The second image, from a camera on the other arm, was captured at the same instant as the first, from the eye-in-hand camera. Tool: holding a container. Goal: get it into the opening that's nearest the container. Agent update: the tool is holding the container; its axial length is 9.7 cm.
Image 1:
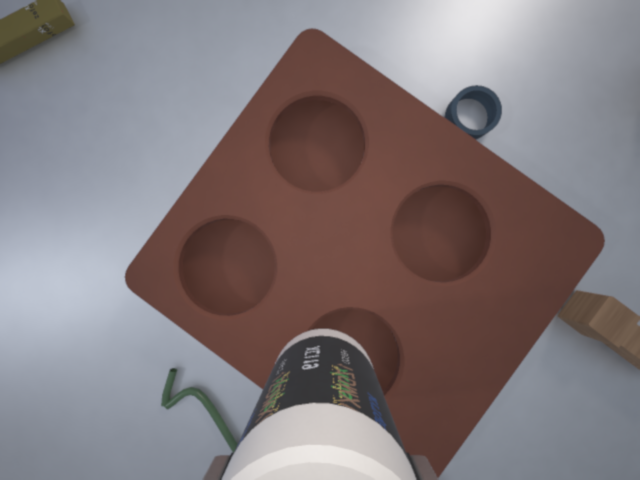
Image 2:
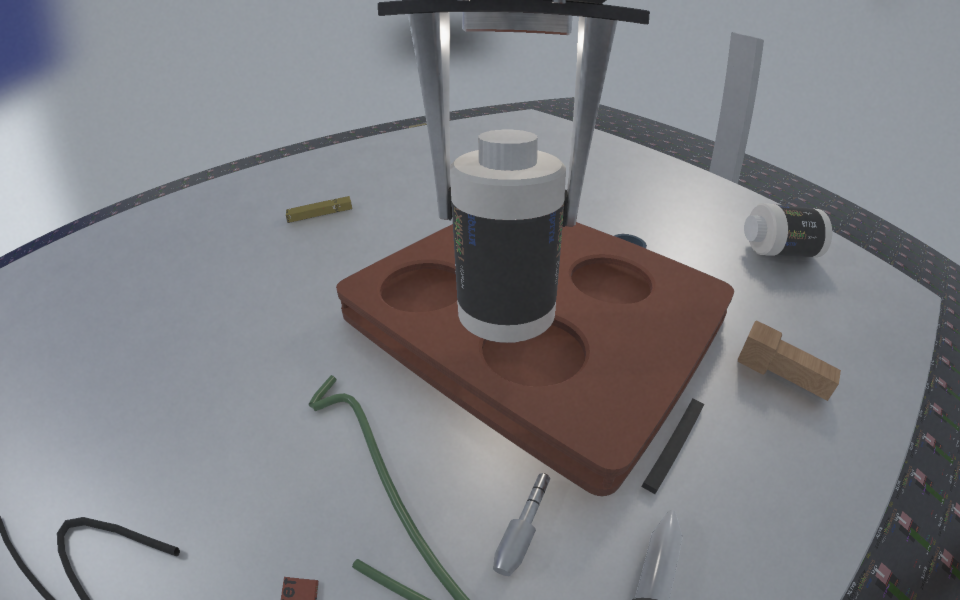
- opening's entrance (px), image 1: [351, 360]
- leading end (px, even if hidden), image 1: [323, 378]
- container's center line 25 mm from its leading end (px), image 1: [322, 407]
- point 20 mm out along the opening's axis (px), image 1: [355, 377]
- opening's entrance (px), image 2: [534, 345]
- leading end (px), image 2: [506, 313]
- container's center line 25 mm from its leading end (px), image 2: [507, 274]
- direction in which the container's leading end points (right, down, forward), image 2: [0.02, 0.82, 0.58]
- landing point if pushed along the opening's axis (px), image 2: [505, 343]
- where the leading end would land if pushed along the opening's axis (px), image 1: [323, 359]
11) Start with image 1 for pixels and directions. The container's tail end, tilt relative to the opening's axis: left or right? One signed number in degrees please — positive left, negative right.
0.7
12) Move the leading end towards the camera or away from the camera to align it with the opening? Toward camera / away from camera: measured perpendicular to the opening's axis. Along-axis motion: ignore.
away
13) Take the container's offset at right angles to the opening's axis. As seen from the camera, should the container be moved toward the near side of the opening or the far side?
far
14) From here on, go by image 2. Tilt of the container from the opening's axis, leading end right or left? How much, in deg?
0.9 degrees right
